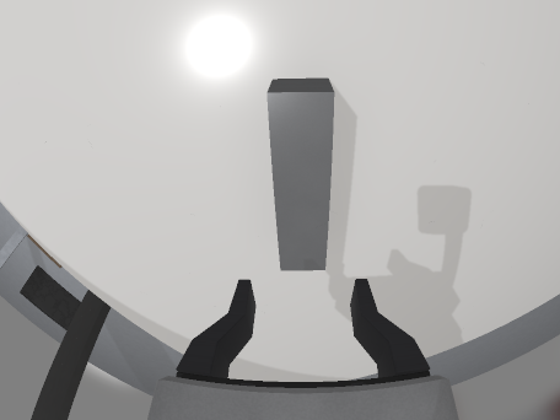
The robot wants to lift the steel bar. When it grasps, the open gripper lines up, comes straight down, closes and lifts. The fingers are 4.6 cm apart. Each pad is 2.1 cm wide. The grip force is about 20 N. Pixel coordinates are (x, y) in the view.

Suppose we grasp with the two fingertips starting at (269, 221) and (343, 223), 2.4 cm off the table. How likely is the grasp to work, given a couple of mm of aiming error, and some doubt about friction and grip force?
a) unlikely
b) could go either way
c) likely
b
